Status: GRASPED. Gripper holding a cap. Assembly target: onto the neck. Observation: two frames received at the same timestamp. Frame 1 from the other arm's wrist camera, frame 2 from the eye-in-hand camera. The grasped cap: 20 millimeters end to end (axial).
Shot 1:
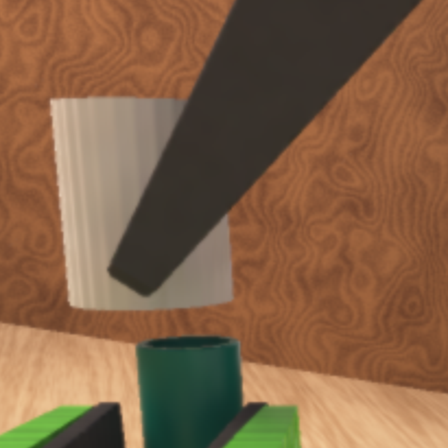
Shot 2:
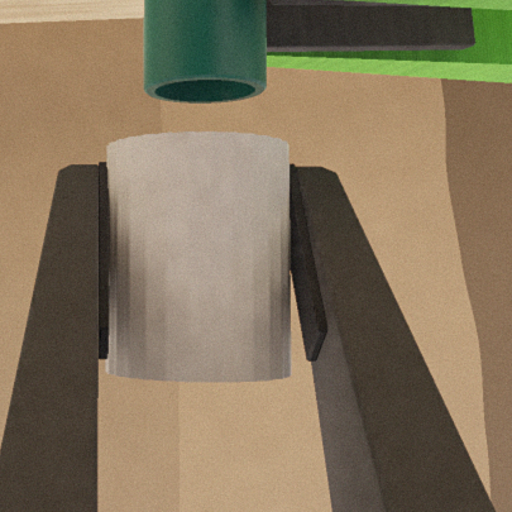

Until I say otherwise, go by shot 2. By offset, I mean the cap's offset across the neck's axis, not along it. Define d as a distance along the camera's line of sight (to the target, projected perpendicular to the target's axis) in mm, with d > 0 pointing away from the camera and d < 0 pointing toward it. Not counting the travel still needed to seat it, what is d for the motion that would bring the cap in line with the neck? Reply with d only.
-3.2
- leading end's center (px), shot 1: (153,301)
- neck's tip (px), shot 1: (188,342)
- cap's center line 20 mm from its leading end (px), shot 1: (137,104)
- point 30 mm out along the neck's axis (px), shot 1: (166,48)
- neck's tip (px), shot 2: (204,91)
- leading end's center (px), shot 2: (196,147)
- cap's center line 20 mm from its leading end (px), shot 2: (197,369)
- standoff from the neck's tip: 4.4 mm
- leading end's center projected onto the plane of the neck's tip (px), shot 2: (196,99)
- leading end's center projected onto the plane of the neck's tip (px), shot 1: (156,342)
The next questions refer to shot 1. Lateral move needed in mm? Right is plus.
3.2 mm
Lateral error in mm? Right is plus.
-3.2 mm
